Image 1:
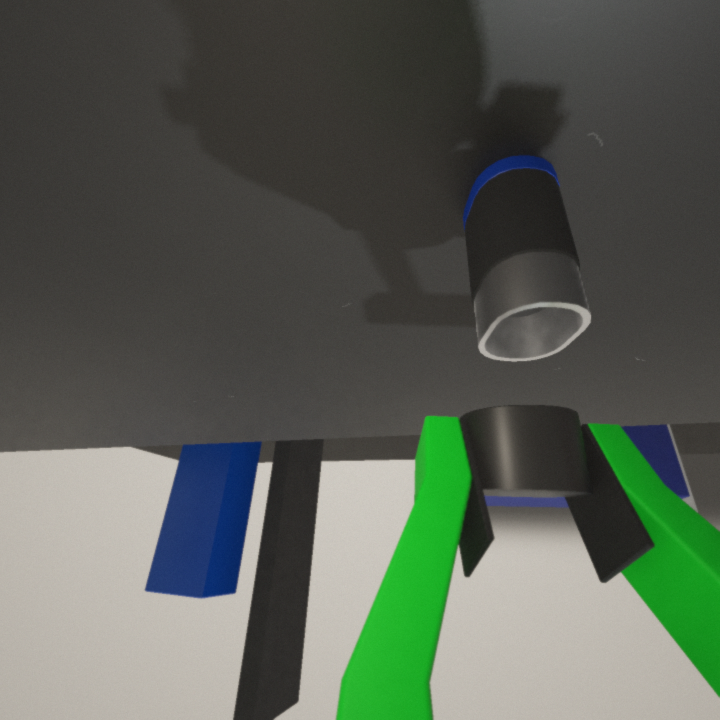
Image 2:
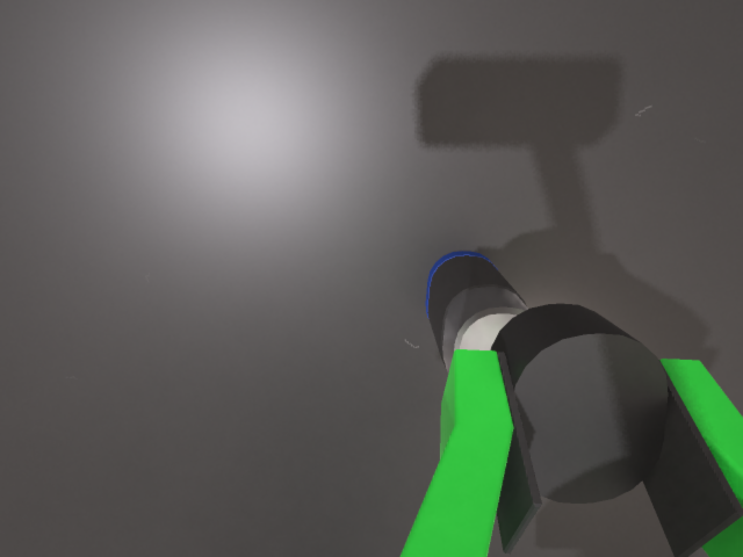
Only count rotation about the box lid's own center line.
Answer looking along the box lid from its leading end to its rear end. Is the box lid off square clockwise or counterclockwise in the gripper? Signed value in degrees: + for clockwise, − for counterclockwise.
7
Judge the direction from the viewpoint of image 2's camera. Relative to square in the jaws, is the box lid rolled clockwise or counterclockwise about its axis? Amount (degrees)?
7 degrees counterclockwise
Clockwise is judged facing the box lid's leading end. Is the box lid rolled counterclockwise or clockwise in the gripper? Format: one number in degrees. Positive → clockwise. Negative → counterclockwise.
7
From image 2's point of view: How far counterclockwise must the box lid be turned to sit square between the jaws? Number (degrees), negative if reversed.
-7
